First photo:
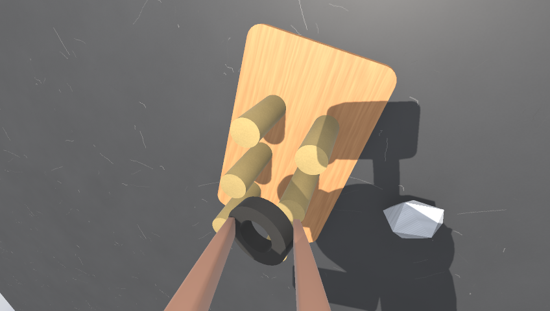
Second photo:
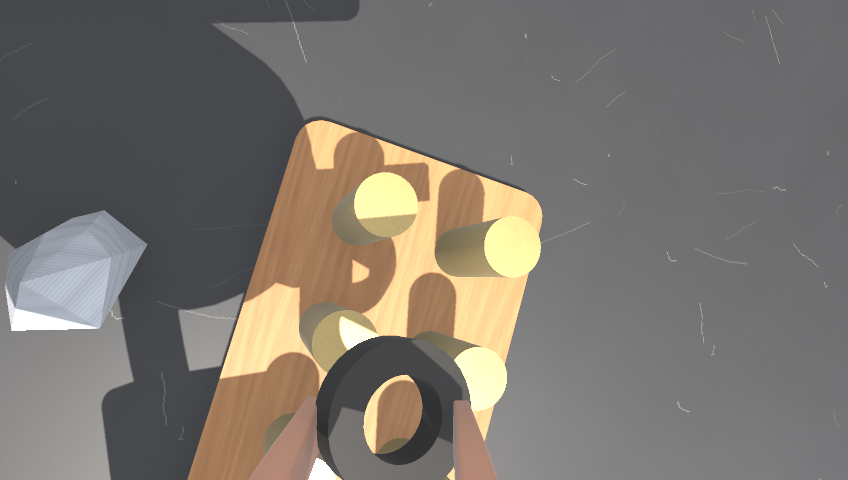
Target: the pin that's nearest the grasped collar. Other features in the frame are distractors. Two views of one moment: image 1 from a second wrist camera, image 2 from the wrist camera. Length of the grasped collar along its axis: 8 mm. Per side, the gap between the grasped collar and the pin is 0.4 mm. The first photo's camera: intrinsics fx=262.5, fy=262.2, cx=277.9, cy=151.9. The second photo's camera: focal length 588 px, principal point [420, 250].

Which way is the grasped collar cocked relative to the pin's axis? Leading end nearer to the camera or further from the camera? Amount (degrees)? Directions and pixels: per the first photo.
5° nearer

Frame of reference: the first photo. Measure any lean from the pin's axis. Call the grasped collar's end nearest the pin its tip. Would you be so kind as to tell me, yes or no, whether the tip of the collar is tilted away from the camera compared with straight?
No

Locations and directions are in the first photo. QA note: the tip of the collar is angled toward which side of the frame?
Right

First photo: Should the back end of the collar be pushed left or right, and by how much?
Right, 12°

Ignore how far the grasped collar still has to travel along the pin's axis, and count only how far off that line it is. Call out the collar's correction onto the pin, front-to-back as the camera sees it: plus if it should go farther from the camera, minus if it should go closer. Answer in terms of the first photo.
+8.9 mm

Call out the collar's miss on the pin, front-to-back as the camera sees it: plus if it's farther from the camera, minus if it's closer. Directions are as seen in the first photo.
-8.9 mm
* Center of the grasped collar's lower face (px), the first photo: [265, 225]
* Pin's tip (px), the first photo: [290, 212]
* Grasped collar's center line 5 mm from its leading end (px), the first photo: [259, 232]
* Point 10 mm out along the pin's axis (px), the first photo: [285, 224]
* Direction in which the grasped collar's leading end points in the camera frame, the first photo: [0.52, -0.40, 0.75]
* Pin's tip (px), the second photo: [345, 343]
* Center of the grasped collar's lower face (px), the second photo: [385, 411]
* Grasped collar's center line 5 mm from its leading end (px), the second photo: [396, 416]
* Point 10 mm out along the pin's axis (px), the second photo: [352, 348]
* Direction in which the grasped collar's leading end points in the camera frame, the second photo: [-0.48, 0.04, 0.87]
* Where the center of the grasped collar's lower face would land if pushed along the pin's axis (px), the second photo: [364, 388]
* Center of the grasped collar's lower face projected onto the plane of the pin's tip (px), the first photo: [282, 194]

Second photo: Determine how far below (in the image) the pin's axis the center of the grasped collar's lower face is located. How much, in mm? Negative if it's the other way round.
11.2
